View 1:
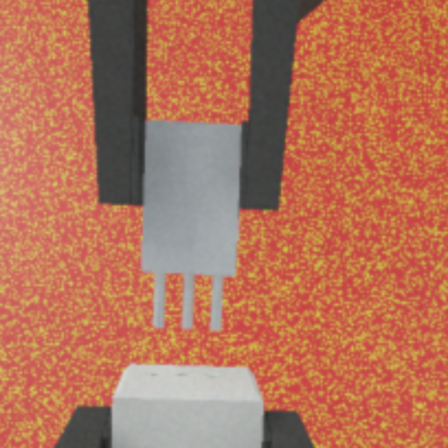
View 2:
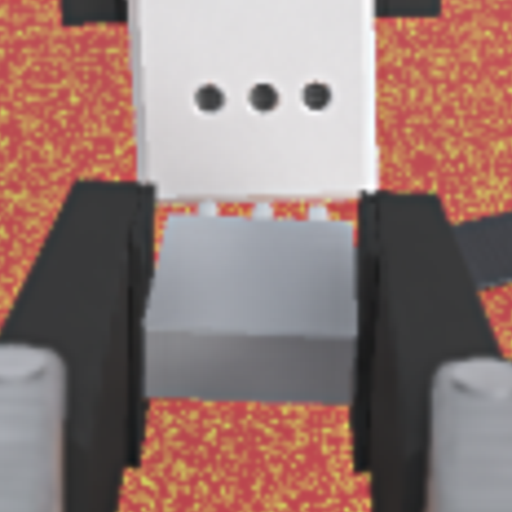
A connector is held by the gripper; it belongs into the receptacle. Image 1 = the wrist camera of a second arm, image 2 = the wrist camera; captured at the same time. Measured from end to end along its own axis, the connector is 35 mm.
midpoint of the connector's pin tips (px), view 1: (187, 328)
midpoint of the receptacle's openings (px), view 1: (184, 374)
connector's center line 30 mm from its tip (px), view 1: (194, 155)
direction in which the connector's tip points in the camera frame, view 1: [-0.05, 0.98, 0.18]
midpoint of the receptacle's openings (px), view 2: (262, 98)
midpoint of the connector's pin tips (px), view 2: (263, 212)
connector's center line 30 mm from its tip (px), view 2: (251, 339)
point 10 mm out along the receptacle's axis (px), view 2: (260, 129)
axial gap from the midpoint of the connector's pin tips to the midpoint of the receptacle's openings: 6.9 mm
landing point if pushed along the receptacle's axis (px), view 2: (264, 188)
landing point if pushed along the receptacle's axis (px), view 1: (186, 366)
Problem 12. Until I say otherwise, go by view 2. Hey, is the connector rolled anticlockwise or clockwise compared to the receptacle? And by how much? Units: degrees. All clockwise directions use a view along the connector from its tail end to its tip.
clockwise, 4°
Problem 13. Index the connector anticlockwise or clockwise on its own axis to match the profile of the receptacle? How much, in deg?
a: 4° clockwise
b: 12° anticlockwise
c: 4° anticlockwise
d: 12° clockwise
c
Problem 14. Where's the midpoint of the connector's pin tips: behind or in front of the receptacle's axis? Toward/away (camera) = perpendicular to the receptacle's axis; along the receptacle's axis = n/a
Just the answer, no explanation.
behind
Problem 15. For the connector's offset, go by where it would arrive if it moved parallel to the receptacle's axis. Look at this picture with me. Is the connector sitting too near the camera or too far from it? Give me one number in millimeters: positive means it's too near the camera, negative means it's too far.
-9.0 mm
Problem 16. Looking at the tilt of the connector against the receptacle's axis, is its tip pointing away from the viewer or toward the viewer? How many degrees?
0°
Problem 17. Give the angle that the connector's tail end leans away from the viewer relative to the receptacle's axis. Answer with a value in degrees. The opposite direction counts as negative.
0
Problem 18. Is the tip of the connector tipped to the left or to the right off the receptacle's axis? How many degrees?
right, 1°
